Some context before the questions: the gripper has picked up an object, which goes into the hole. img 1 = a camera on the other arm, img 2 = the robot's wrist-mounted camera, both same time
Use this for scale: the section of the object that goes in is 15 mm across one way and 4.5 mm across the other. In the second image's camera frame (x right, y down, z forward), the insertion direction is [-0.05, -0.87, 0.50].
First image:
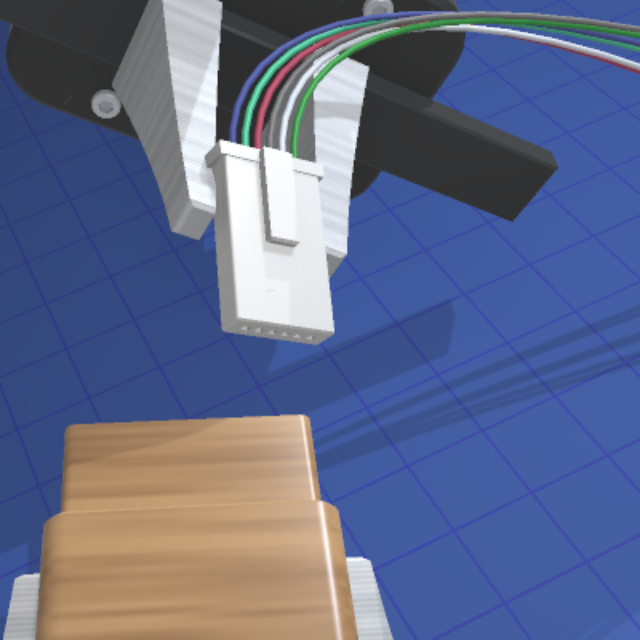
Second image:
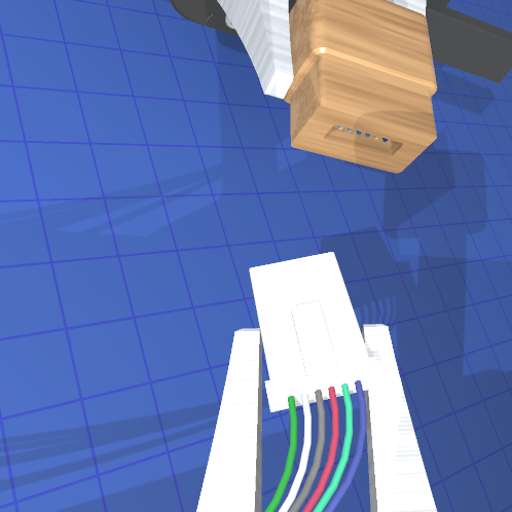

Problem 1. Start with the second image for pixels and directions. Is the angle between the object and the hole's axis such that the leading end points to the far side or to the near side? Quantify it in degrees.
20° to the far side
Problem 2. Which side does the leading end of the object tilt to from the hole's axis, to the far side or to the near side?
far side
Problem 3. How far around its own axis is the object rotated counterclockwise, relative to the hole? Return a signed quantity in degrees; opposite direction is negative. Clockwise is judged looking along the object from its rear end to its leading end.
27
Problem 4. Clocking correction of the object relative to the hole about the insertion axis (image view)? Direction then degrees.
CW 27 deg
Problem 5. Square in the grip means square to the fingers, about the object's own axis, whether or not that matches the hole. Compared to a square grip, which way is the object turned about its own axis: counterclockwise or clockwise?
counterclockwise
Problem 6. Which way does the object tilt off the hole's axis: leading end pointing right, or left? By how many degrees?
11° left
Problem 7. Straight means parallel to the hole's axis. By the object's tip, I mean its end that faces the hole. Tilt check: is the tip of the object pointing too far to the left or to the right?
left
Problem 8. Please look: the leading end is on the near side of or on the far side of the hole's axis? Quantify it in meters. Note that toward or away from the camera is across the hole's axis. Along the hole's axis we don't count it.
0.0004 m to the far side
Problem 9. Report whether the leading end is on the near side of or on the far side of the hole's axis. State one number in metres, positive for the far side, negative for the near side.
0.0004
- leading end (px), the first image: (279, 333)
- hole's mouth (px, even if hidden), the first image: (189, 463)
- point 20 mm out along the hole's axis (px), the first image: (184, 331)
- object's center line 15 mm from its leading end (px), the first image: (270, 230)
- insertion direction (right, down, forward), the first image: [0.07, 0.75, -0.66]
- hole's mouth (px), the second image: (364, 141)
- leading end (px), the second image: (292, 267)
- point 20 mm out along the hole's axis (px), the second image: (371, 231)
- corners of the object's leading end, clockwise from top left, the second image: (248, 267), (333, 250), (335, 268), (251, 285)
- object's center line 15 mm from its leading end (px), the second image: (309, 333)
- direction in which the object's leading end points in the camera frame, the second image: [-0.24, -0.62, 0.74]
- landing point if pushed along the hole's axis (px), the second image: (291, 145)
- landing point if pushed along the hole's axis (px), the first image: (299, 496)
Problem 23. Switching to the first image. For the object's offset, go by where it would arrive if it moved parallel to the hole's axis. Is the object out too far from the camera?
Yes
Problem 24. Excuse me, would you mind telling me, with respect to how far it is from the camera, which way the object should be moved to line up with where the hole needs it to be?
Nearer the camera
